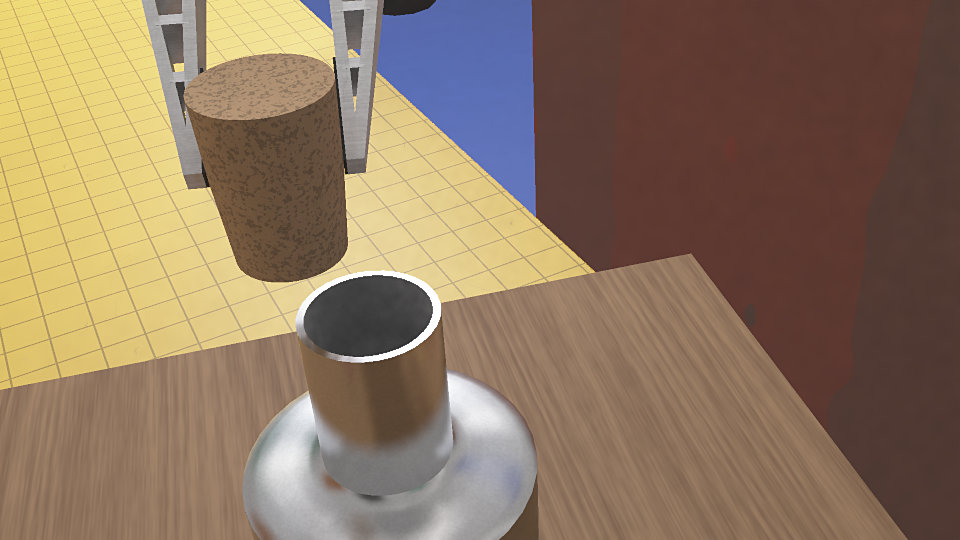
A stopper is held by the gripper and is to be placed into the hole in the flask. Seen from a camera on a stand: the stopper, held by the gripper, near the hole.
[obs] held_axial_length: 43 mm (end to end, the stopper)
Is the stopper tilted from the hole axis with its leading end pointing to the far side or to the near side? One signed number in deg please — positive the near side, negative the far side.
0
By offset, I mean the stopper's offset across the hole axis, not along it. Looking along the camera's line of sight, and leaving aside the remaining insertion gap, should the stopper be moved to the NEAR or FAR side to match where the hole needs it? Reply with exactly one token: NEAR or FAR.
NEAR
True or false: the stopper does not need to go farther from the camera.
True
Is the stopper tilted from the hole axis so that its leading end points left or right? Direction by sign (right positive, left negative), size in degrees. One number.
0
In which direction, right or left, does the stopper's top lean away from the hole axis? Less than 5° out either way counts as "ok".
ok
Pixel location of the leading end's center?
(292, 249)
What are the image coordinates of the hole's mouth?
(368, 313)
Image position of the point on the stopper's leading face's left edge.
(235, 258)
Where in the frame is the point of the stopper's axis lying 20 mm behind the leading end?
(278, 176)
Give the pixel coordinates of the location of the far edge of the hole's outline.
(360, 276)
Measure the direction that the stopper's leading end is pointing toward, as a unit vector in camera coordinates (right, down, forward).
[0.05, 0.81, 0.59]
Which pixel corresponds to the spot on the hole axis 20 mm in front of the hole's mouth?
(358, 243)
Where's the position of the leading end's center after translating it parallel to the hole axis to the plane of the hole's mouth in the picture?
(299, 285)
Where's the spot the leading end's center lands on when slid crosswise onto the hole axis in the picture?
(362, 276)
